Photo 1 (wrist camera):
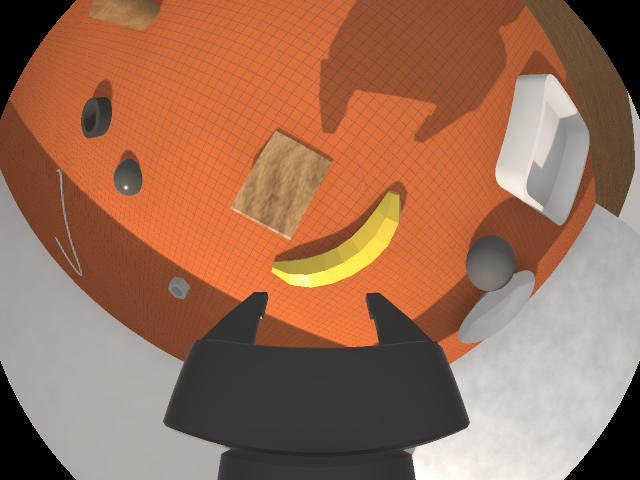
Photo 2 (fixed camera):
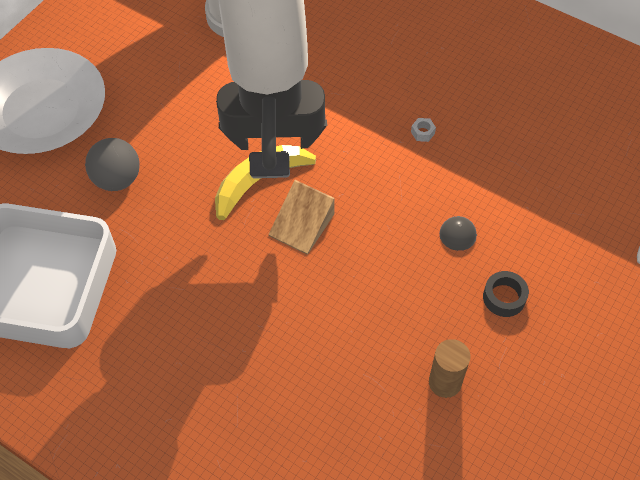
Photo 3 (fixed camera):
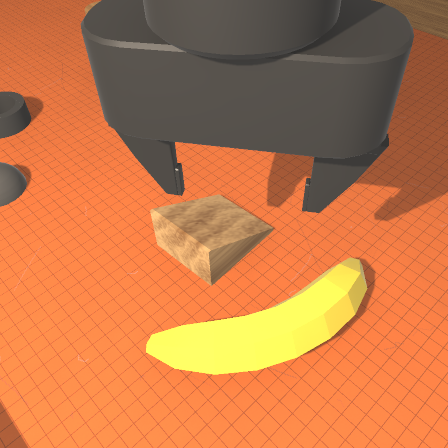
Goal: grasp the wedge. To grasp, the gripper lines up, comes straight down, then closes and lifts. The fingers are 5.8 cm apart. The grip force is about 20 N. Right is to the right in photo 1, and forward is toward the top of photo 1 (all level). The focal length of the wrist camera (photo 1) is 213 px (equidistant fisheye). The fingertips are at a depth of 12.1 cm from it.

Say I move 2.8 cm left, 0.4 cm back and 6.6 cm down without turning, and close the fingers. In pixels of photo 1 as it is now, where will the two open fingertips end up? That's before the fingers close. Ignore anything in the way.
(252, 243) and (318, 243)

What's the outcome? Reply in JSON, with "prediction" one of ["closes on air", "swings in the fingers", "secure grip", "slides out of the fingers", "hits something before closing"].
{"prediction": "closes on air"}

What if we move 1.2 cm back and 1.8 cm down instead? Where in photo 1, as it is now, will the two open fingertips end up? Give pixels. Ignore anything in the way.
(275, 288) and (358, 289)

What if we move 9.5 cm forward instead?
(244, 118) and (386, 119)

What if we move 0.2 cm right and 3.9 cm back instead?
(279, 333) and (360, 333)

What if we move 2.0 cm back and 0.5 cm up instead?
(271, 321) and (362, 322)

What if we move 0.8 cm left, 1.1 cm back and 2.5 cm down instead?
(266, 281) and (347, 282)

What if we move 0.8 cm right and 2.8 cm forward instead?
(276, 255) and (387, 256)

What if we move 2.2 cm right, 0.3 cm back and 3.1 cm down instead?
(307, 267) and (386, 266)
